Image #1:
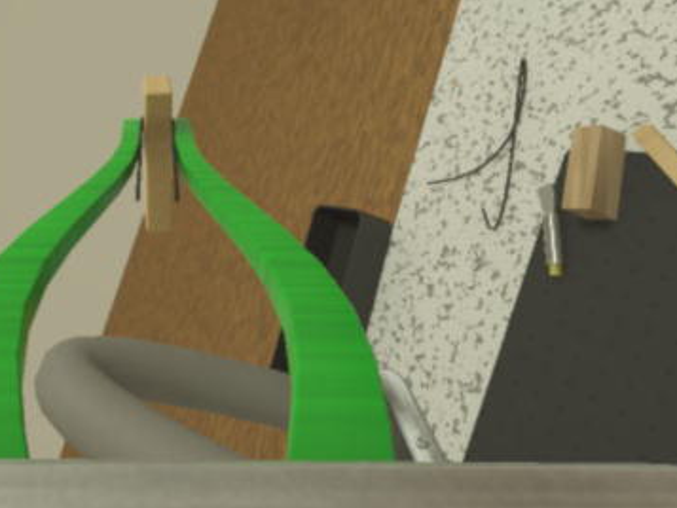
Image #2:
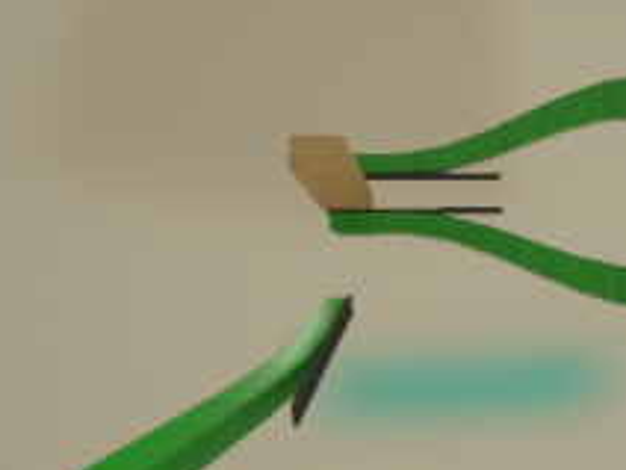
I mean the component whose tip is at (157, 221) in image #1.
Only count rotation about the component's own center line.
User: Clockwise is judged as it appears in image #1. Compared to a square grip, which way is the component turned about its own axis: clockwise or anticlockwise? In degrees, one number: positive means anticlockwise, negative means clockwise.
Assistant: 4
